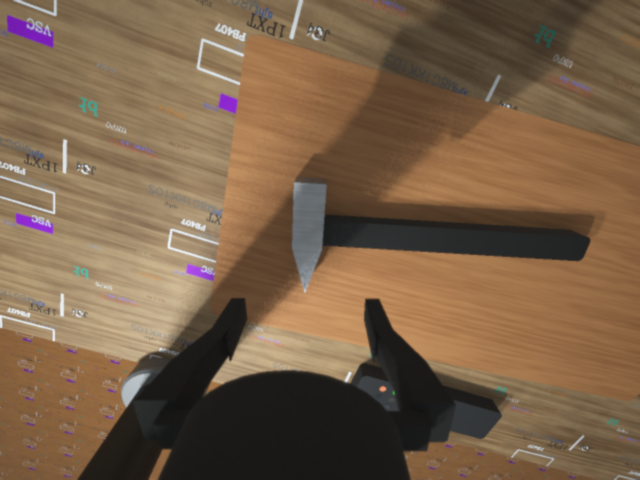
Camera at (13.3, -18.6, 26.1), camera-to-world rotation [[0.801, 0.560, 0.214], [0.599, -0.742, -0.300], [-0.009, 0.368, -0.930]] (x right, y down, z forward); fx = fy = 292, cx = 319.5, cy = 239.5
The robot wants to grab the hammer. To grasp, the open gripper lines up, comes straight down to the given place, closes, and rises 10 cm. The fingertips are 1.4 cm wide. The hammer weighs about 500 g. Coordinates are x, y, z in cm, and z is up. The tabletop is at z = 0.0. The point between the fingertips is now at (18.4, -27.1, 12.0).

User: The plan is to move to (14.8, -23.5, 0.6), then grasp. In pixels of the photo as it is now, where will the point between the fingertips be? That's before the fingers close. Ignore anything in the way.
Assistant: (302, 184)

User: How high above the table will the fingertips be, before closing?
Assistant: 0.6 cm

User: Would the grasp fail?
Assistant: No.

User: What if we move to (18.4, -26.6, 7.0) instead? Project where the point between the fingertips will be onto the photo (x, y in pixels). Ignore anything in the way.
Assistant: (312, 264)

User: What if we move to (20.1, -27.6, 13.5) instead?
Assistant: (323, 347)
